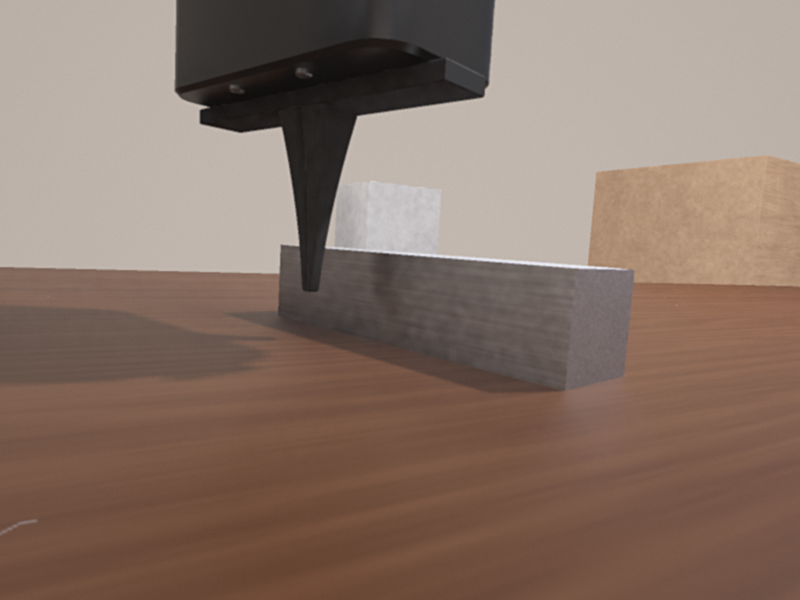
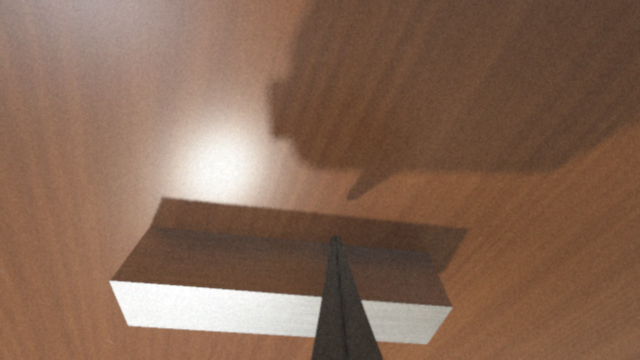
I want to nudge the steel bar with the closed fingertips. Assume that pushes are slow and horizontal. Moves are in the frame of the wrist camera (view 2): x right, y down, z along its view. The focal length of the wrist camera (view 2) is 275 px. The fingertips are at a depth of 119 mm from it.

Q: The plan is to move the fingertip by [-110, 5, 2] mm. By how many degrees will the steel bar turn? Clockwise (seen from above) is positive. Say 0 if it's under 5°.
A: 0
